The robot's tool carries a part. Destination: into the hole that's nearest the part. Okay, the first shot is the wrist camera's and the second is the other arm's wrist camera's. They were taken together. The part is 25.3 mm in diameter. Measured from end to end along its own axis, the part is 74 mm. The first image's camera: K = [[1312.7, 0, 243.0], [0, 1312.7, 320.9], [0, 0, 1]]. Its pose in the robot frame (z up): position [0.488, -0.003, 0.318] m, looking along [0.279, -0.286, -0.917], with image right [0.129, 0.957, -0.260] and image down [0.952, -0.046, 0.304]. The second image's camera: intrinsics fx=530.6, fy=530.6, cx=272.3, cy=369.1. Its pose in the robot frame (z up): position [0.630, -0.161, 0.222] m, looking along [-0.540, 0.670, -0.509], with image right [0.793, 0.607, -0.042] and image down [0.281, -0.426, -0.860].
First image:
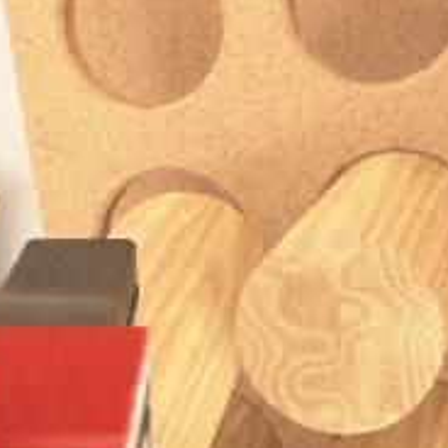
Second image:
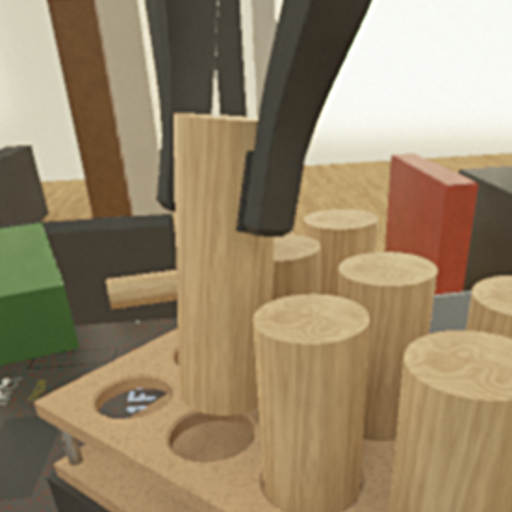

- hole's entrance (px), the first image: (173, 252)
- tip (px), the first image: (186, 273)
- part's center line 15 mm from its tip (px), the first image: (167, 305)
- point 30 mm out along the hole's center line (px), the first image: (107, 308)
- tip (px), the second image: (223, 392)
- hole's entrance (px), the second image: (212, 432)
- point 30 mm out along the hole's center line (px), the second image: (200, 343)
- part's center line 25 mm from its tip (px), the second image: (224, 313)
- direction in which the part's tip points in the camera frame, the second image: [-0.06, 0.89, 0.45]
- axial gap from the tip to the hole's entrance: 0.0112 m
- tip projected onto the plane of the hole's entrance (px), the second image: (226, 423)
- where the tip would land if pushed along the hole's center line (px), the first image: (208, 254)
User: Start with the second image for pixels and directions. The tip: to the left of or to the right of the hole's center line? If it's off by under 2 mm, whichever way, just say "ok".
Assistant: right
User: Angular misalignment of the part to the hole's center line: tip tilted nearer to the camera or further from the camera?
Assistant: nearer
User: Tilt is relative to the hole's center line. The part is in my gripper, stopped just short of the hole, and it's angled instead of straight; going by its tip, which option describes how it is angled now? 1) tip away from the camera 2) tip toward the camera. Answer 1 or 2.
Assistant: 2
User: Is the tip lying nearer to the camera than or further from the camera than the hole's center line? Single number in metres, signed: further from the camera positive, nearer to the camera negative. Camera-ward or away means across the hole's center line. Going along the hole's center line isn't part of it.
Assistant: 0.0034
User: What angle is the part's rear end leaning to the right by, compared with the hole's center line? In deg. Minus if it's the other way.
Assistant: 6
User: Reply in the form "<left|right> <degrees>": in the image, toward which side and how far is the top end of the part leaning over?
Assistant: right 6
